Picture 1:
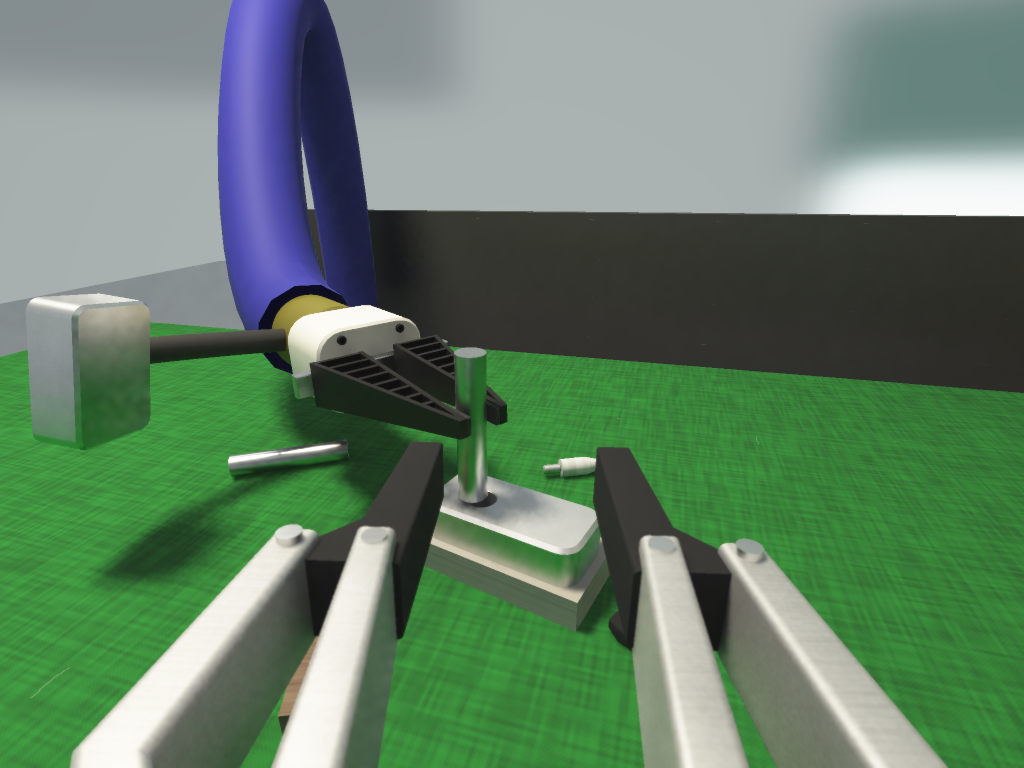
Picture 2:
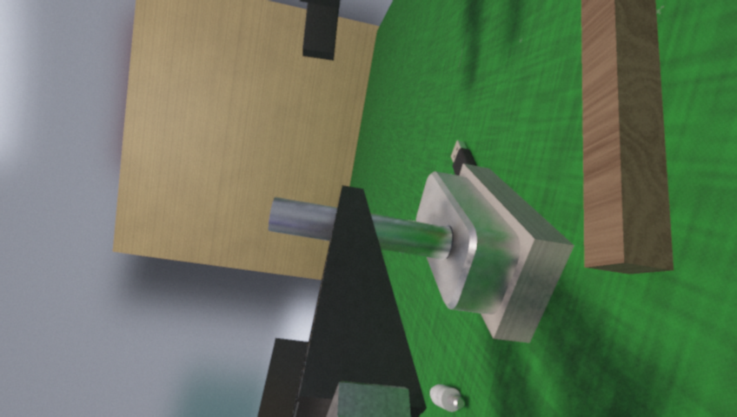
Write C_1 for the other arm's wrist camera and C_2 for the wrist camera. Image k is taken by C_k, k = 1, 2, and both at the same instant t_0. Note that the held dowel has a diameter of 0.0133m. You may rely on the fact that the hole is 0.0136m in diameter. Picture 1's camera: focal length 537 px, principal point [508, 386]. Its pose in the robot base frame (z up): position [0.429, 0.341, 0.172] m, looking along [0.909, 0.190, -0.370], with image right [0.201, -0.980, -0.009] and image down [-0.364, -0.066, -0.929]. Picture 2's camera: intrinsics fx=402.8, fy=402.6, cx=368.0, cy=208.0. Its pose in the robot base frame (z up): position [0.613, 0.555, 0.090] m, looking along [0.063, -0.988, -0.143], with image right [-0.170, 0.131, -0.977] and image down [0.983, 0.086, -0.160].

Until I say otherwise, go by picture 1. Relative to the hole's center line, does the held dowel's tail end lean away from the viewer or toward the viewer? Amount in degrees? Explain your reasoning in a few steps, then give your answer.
Tip at [473, 494]
50 mm back along its center line: [471, 394]
If it were straight, that would be at [469, 394]
The difference has a component of 0.7 px toward the viewer
At about 0.9 px/mm, that's 0.7 / 0.9 = 0.8 mm
Its tail end leans asin(0.8 / 50) = 1° that way, so its tip points away from the viewer
Final answer: Toward, 1°
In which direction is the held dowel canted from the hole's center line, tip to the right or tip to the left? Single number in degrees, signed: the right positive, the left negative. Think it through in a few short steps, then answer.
Tip at [473, 494]
50 mm back along its center line: [471, 394]
If it were straight, that would be at [469, 394]
The difference has a component of 1.9 px to the right
At about 2.36 px/mm, that's 1.9 / 2.36 = 0.8 mm
Its tail end leans asin(0.8 / 50) = 1° that way, so its tip points to the left
Final answer: -1
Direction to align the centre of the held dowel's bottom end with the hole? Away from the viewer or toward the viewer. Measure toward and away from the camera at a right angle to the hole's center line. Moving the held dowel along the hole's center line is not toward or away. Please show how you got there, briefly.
Picture 1: tip at [473, 494], hole at [481, 498]
Picture 2: tip at [445, 243], hole at [446, 242]
Let g be the gap along the axis, d the offset away from picture 1's camera, and s the offset to the right in picture 1
s ≈ -3.9 mm
In picture 1 it looks 2.0 mm out along the axis: 0.83 g + 0.55 d + 0.01 s = 2.0
In picture 2 it looks 0.4 mm across the axis (down is positive): 0.99 d + 0.16 s = 0.4
Solving: g = 1.8 mm, d = 1.0 mm
Final answer: Toward
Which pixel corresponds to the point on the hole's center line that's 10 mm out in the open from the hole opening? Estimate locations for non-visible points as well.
[481, 479]
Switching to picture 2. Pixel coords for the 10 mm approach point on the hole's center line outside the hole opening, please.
[423, 238]
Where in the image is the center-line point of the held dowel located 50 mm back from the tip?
[321, 222]
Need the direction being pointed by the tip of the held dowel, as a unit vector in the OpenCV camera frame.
[0.98, 0.17, 0.12]
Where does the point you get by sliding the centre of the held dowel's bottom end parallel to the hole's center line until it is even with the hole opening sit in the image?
[449, 243]
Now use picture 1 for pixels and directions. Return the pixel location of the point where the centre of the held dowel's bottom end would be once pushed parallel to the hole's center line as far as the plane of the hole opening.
[473, 497]
